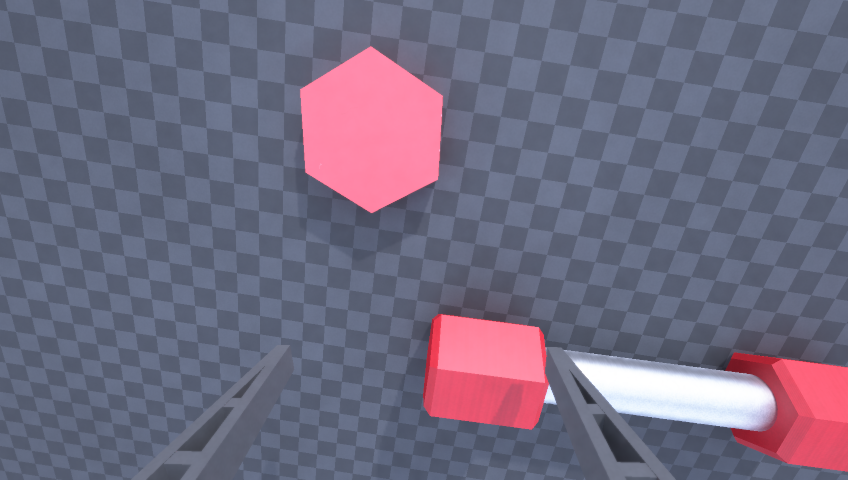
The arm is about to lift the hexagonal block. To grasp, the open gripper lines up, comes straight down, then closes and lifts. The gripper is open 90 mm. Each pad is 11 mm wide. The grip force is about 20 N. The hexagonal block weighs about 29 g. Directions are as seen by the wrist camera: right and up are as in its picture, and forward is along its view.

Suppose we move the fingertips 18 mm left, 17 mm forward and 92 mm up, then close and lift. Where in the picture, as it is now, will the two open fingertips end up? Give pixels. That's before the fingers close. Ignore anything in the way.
[262, 118] and [484, 112]

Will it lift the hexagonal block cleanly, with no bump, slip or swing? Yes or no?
Yes
